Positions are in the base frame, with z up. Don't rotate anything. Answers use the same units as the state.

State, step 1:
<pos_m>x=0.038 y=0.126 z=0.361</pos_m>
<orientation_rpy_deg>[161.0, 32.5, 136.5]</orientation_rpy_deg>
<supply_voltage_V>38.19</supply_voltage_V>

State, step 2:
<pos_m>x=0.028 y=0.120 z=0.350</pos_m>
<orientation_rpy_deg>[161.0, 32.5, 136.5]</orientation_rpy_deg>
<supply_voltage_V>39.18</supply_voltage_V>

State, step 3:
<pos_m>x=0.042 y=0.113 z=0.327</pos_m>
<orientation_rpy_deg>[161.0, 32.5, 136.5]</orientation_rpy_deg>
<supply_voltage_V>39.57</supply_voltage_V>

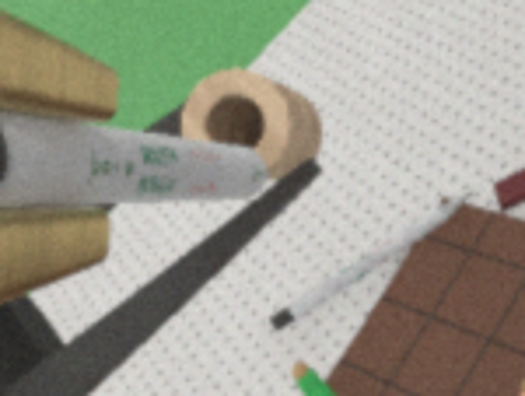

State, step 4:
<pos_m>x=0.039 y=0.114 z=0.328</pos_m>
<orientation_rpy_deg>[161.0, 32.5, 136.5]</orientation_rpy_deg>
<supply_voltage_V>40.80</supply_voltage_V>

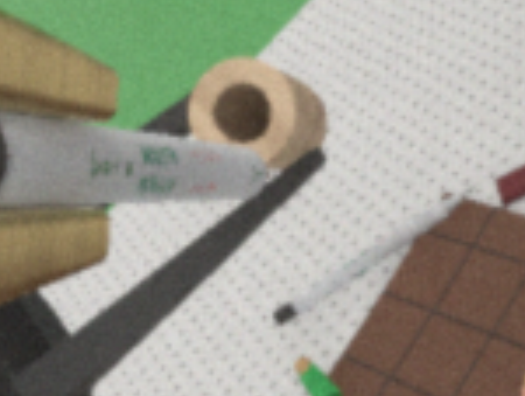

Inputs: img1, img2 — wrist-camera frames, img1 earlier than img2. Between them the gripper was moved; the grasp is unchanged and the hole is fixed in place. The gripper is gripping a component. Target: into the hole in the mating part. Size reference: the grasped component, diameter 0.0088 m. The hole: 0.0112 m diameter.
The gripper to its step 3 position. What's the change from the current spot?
x=0.003 y=-0.001 z=-0.001
